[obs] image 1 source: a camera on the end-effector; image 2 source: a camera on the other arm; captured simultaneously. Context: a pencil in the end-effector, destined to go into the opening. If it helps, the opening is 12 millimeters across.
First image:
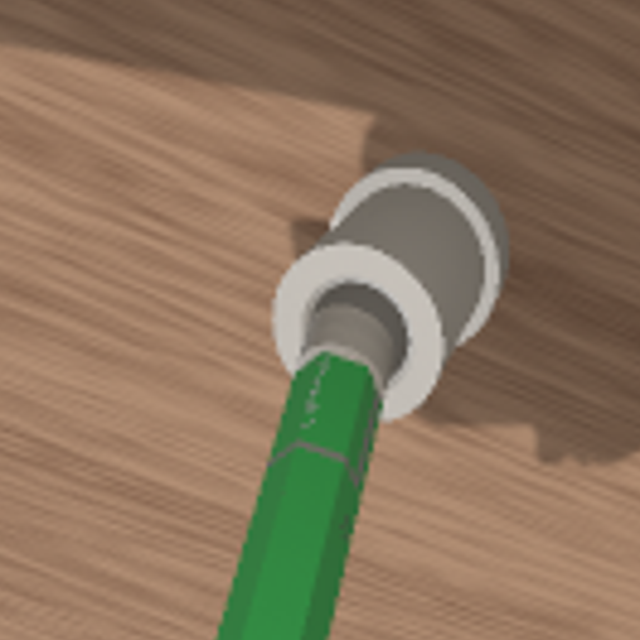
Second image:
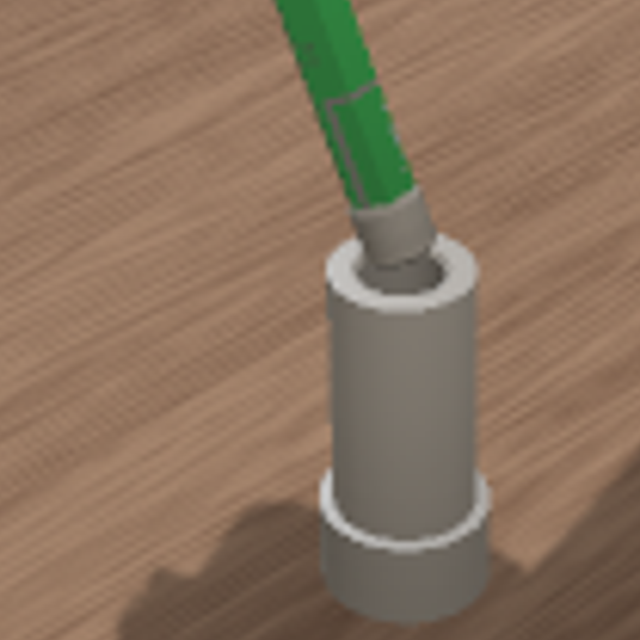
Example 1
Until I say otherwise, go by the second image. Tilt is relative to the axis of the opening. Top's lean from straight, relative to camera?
9° away from the camera.

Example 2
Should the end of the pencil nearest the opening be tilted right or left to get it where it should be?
left

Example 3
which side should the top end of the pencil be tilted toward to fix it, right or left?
right
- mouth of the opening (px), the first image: (358, 336)
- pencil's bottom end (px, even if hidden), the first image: (352, 340)
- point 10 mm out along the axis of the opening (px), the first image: (340, 360)
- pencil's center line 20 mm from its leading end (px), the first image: (323, 449)
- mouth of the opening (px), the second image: (401, 268)
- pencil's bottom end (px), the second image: (403, 252)
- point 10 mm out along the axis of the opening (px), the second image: (400, 206)
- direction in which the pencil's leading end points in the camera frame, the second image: [0.35, 0.89, 0.28]
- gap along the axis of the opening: 3 mm
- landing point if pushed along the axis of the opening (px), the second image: (403, 268)
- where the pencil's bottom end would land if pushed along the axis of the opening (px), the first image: (356, 334)
